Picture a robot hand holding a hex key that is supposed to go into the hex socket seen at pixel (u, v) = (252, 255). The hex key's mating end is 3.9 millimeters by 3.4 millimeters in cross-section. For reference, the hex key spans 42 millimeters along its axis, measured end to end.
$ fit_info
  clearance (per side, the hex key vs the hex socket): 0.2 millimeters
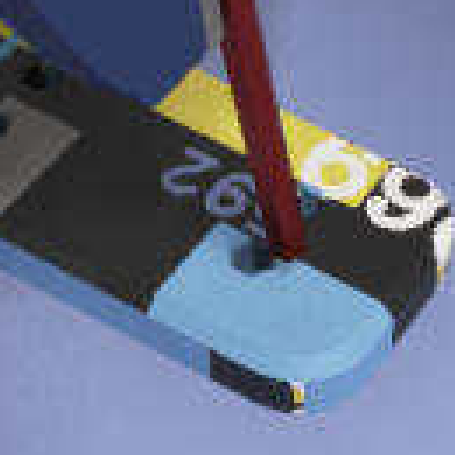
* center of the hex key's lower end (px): (289, 248)
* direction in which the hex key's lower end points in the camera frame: [0.06, 0.60, 0.80]
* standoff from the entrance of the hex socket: 3.8 mm
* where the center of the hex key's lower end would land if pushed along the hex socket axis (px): (289, 273)
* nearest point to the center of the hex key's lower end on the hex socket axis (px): (252, 230)

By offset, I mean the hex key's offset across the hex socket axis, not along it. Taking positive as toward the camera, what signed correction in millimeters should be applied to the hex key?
-2.3 mm

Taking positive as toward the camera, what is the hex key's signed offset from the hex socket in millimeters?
+2.3 mm

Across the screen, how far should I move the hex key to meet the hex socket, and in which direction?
3.6 mm to the left

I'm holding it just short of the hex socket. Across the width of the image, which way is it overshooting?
To the right.

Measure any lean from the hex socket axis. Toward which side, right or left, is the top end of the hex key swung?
left

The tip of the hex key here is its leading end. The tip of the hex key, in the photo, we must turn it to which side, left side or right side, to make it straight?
left
